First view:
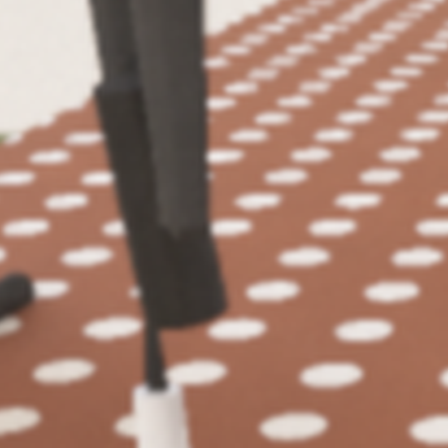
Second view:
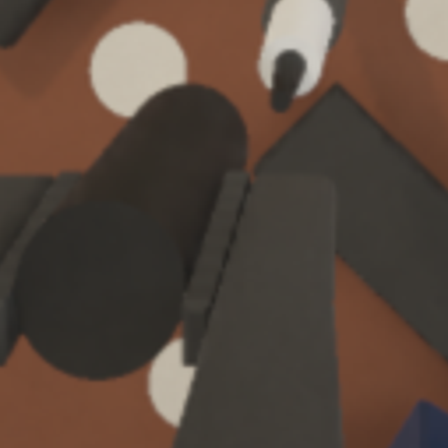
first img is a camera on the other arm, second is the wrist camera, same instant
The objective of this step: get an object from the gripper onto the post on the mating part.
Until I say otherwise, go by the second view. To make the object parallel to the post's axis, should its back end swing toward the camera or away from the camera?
away
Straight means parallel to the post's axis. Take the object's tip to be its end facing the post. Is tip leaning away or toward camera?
away
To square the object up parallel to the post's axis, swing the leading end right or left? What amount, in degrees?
2 deg left
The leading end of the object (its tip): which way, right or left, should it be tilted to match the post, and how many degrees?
Left, 2°
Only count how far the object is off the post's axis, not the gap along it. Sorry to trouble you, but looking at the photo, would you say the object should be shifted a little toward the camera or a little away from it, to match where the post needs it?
toward
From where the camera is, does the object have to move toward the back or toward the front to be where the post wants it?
front
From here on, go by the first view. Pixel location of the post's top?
[150, 322]
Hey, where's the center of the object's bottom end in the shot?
[187, 315]
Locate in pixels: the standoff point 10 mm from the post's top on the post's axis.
[142, 248]
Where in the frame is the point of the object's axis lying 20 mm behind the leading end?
[153, 163]
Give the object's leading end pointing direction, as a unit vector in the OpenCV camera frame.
[0.15, 0.93, 0.34]
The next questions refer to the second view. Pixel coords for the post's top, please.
[280, 102]
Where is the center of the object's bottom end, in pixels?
[187, 145]
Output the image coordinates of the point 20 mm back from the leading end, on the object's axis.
[137, 228]
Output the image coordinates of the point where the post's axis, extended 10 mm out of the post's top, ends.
[267, 148]
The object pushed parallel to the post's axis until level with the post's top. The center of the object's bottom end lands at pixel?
[192, 133]
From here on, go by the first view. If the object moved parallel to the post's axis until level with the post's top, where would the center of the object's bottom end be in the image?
[189, 335]
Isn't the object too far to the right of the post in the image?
Yes
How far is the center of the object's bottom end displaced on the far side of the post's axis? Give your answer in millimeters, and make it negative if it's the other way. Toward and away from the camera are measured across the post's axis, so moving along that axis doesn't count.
-7.0
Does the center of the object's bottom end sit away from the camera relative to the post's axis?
no
